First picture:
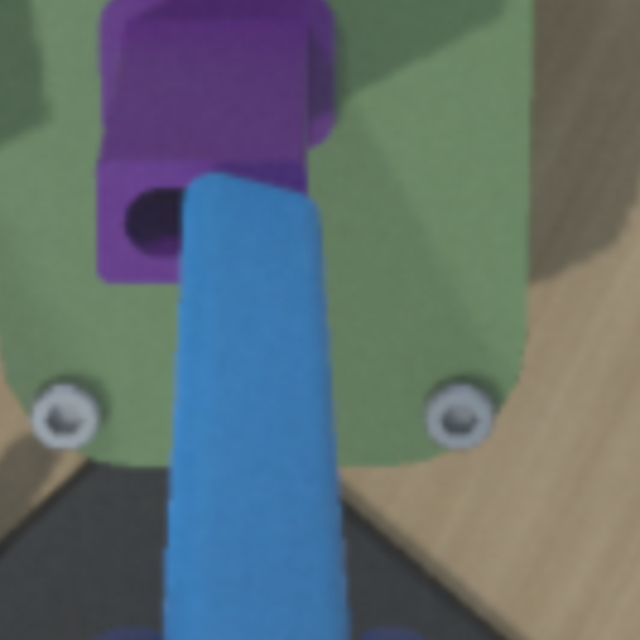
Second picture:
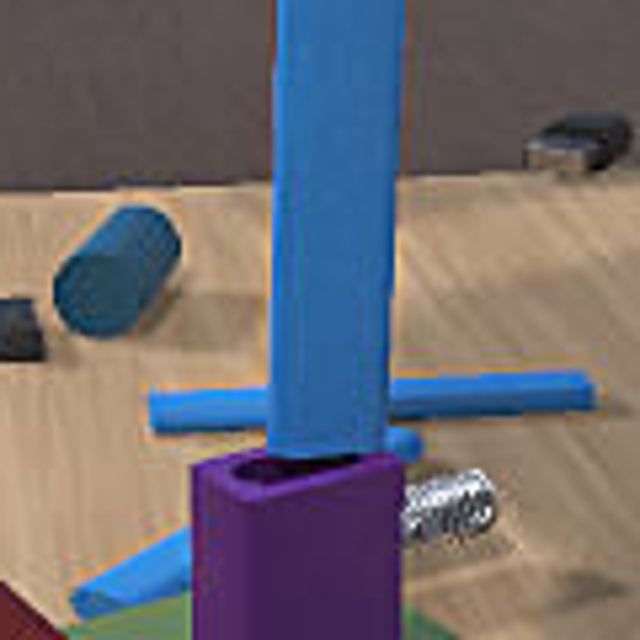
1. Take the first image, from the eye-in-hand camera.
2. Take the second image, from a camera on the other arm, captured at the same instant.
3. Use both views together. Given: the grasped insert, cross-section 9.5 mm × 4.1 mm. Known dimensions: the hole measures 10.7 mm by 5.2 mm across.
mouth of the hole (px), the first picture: [201, 222]
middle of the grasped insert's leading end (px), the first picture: [252, 210]
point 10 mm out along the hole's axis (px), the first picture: [193, 296]
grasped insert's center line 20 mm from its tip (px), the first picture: [254, 364]
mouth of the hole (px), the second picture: [297, 463]
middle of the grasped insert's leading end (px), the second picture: [327, 446]
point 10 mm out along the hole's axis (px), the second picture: [297, 339]
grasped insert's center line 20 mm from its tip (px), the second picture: [335, 193]
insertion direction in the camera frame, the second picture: [0.00, 0.93, 0.36]
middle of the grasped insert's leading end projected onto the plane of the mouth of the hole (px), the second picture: [327, 449]
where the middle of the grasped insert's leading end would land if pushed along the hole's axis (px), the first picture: [252, 208]

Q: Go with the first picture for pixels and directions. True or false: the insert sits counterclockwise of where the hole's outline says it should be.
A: False.

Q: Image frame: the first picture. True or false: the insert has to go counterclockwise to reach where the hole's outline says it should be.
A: True.

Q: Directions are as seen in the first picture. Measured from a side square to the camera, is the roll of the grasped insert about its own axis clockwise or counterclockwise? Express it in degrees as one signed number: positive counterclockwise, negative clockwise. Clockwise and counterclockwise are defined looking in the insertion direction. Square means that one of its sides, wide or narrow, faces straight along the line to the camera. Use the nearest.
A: -16

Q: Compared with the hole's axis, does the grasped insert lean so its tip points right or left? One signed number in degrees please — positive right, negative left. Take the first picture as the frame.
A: -2

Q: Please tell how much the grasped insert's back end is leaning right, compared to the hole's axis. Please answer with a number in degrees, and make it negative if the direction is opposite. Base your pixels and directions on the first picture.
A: 2

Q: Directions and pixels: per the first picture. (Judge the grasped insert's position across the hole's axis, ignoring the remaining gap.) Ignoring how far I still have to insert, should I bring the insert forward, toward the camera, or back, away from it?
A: I should bring it back.

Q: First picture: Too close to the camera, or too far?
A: Too close.

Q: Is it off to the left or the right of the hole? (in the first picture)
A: right

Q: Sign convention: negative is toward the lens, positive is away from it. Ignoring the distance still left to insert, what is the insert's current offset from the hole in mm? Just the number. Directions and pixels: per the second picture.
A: 2.9

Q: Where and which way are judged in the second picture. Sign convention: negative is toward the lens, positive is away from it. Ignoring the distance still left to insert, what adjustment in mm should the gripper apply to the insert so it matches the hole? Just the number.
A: -2.9
